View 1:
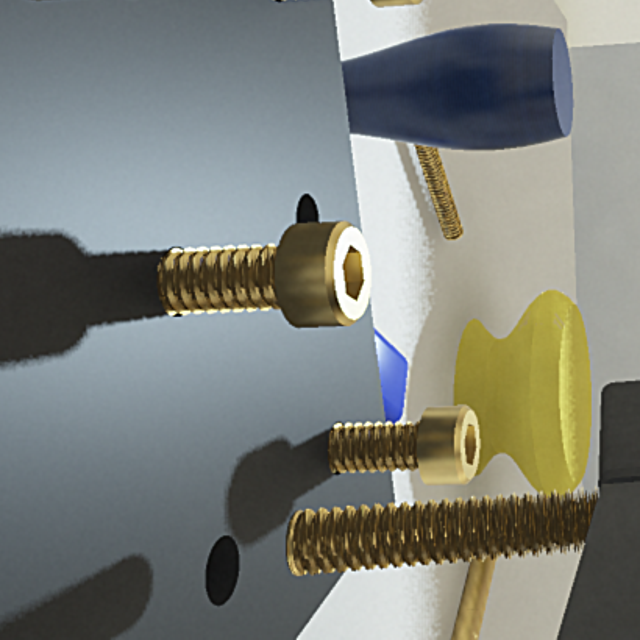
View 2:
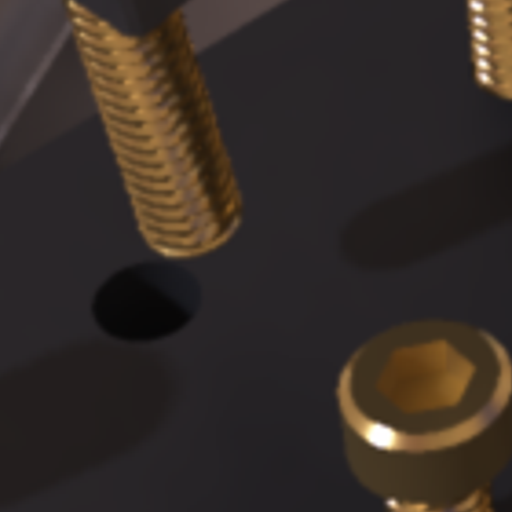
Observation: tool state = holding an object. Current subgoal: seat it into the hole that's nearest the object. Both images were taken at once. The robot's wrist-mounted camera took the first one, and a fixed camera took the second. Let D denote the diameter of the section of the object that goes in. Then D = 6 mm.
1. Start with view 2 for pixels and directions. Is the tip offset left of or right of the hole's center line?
right
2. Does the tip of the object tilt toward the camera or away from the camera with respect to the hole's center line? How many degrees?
3 degrees away
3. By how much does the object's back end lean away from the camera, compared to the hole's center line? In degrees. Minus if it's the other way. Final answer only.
-3
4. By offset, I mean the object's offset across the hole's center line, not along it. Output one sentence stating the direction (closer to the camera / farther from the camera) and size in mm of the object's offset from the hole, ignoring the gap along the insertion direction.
The object is 2 mm closer to the camera.
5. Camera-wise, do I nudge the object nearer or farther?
farther
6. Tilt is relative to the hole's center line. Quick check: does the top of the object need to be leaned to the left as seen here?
No.
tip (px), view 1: (295, 542)
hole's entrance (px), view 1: (222, 570)
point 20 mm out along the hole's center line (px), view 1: (427, 567)
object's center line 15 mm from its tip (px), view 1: (458, 530)
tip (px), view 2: (193, 220)
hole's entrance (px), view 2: (147, 301)
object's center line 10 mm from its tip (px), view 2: (157, 111)
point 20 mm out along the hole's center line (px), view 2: (108, 64)
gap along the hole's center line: 8 mm
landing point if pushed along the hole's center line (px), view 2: (208, 318)
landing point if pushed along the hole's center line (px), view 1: (207, 544)
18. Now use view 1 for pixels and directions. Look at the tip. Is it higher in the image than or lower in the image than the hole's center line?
higher
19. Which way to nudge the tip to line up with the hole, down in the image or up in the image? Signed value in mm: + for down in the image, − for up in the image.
2
